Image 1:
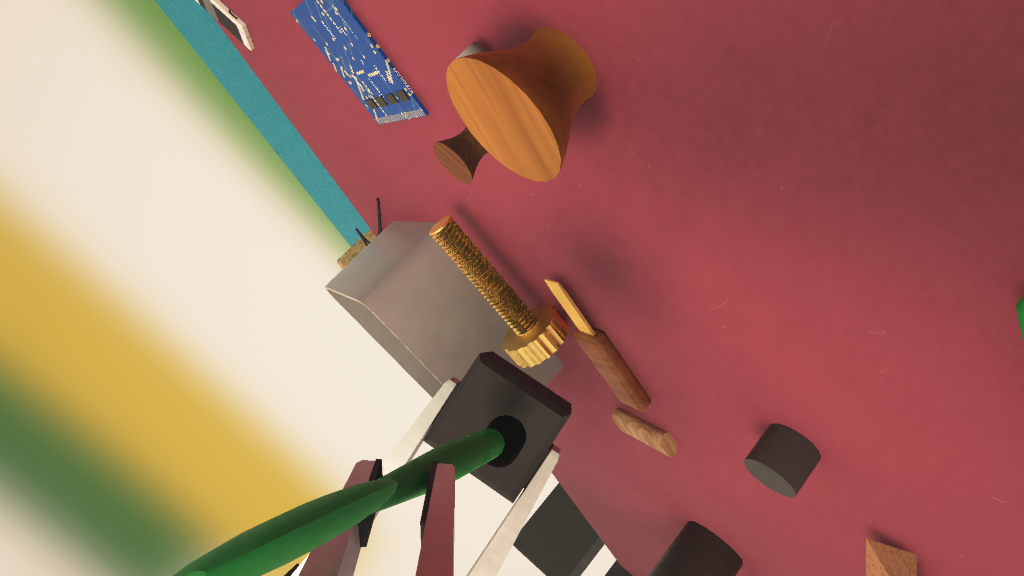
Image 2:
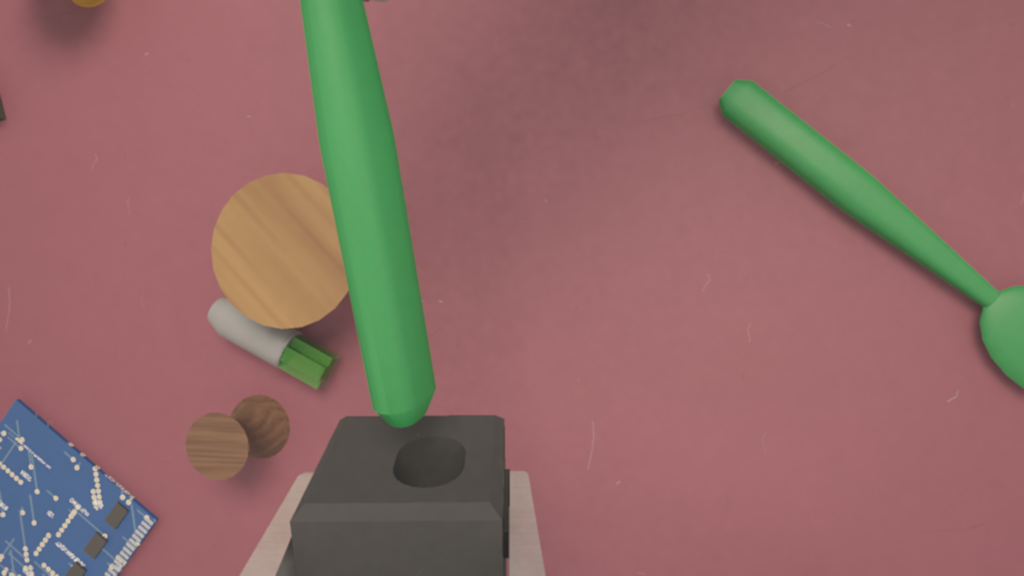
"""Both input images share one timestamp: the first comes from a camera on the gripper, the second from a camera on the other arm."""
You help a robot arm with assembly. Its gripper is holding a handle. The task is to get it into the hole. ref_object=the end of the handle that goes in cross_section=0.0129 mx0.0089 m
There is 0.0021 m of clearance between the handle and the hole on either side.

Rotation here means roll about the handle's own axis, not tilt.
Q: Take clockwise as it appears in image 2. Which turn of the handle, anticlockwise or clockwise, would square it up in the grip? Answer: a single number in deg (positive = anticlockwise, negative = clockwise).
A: -30

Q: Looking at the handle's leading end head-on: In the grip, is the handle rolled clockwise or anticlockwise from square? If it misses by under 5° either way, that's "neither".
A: clockwise

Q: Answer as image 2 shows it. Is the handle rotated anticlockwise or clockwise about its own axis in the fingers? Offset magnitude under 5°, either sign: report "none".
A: anticlockwise

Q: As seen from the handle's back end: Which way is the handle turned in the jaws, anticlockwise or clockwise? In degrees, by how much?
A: 30° anticlockwise
